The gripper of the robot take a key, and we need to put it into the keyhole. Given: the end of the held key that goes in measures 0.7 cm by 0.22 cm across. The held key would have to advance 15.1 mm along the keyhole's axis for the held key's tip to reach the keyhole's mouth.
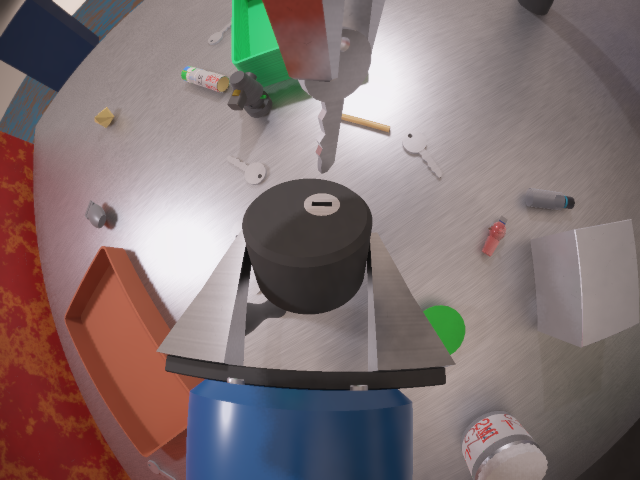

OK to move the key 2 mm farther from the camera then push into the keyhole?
No. Tilt the key's tail end 5 degrees left and 10 degrees farther from the camera, pivoting on its tip. Twist it 36 degrees clockwise, as seen from its tail end. Then make that move, and guide it straight in.
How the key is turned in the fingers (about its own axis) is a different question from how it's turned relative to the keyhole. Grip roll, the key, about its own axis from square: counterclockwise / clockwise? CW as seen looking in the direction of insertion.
clockwise
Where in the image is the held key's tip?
[322, 171]
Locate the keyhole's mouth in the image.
[321, 204]
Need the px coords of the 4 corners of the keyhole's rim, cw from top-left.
[311, 201], [332, 202], [332, 206], [311, 206]
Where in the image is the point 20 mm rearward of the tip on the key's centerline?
[329, 118]
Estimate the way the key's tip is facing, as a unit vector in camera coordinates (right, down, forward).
[-0.11, 0.57, 0.81]
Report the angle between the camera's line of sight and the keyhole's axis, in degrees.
52
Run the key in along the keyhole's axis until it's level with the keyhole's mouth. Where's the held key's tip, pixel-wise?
[322, 207]
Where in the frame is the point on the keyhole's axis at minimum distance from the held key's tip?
[321, 168]
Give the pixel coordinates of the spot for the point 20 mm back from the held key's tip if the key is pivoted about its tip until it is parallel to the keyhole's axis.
[322, 112]
